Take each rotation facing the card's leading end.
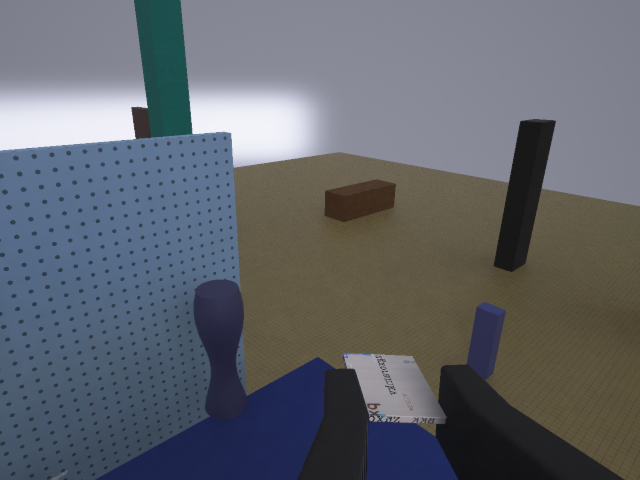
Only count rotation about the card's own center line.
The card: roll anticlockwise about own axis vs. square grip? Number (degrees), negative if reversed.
5

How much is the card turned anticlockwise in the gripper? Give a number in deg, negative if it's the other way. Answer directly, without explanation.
5
